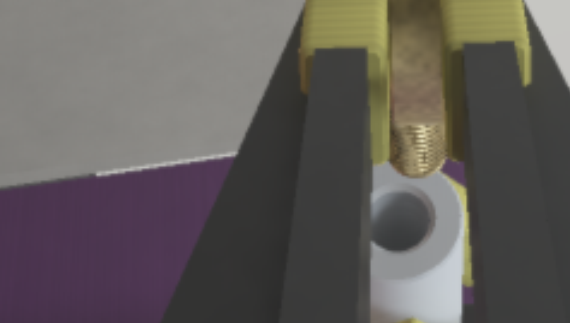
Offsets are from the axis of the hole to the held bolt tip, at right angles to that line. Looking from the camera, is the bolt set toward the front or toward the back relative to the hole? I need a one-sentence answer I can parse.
It is set toward the back.
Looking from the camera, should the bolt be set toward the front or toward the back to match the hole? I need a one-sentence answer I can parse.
It should be set toward the front.
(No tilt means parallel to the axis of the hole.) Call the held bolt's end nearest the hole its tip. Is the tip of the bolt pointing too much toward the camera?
No
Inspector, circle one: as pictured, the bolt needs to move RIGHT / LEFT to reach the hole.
Left
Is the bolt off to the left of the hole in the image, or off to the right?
It's off to the right.
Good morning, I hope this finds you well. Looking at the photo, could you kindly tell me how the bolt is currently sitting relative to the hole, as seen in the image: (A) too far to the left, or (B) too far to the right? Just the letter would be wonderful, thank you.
B
